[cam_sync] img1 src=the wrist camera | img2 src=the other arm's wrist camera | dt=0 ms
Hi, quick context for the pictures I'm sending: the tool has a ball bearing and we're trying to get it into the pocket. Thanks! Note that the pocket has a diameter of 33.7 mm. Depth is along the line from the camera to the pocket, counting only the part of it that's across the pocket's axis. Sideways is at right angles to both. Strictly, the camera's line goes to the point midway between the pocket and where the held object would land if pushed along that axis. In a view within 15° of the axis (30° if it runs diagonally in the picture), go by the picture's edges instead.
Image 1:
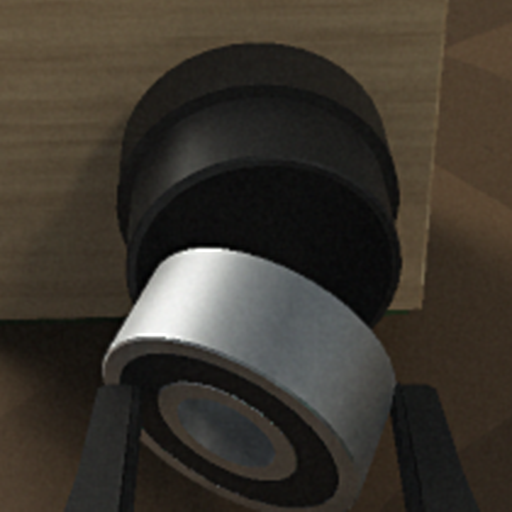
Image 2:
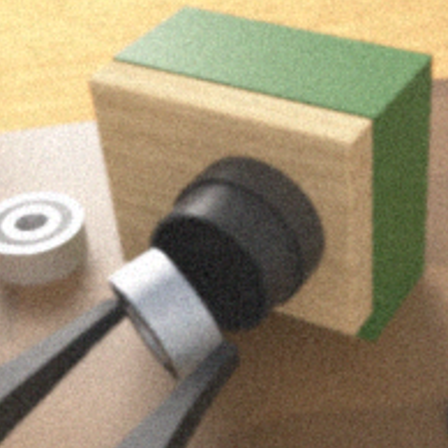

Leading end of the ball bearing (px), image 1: [268, 341]
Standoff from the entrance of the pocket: 9.2 mm
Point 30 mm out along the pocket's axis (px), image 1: [281, 465]
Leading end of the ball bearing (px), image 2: [189, 305]
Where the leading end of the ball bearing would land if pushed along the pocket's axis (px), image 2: [209, 284]
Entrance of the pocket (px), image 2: [208, 275]
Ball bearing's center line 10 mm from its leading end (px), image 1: [235, 411]
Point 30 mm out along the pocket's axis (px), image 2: [139, 348]
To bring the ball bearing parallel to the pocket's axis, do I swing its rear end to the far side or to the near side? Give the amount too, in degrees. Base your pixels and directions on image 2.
Near side, 27.9°
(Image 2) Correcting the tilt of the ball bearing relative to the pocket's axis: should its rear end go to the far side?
No
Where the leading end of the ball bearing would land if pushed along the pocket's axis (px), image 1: [264, 289]
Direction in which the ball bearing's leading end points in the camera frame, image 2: [0.79, -0.56, 0.25]
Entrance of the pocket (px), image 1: [264, 272]
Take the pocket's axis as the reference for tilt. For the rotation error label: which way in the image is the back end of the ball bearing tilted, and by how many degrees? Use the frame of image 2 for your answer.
Left, 12.1°
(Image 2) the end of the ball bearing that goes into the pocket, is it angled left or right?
right
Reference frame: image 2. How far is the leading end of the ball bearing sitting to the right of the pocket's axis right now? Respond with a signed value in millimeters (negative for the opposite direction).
1.7
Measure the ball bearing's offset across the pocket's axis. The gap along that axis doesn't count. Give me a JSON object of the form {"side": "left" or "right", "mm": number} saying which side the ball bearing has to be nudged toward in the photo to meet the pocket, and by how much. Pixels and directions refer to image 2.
{"side": "left", "mm": 1.7}
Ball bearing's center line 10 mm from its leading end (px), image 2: [156, 328]
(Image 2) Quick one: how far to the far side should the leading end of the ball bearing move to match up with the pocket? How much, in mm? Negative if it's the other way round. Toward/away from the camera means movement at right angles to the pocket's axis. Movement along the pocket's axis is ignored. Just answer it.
-2.2
